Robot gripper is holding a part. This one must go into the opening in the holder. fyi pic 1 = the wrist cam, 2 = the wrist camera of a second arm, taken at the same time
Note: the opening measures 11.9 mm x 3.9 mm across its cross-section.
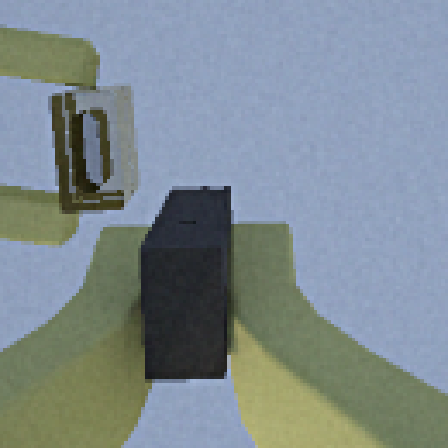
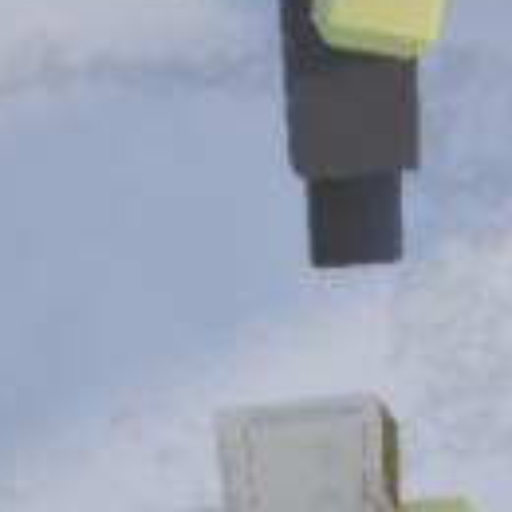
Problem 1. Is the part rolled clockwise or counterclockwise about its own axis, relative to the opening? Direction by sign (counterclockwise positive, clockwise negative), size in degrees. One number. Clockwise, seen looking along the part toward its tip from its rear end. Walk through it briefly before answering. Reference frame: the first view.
Across its tip, its midline runs from (198, 222) to (215, 222)
Matched to the opening, that would run from (198, 223) to (215, 222)
So it's rolled about 2° clockwise
Final answer: -2

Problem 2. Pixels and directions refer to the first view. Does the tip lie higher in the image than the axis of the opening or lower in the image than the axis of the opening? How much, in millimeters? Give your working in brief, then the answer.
Tip at (206, 222), opening at (87, 153)
Gap along the axis ≈ 10.1 mm
Pushed straight in, it lands at (209, 210)
Its miss has a component of 58.4 px down in the image
Scale that way ≈ 6.75 px/mm
Offset = 58.4 / 6.75 = 8.7 mm
Final answer: Lower, 8.7 mm
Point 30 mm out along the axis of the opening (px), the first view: (48, 180)
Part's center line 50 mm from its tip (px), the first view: (183, 314)
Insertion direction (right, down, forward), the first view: [-0.05, -0.19, 0.98]
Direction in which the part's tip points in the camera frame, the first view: [-0.05, -0.19, 0.98]
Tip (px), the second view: (357, 263)
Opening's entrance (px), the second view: (304, 415)
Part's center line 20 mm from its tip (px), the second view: (349, 72)
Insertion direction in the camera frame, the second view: [0.03, 0.89, 0.45]
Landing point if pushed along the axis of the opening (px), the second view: (360, 350)
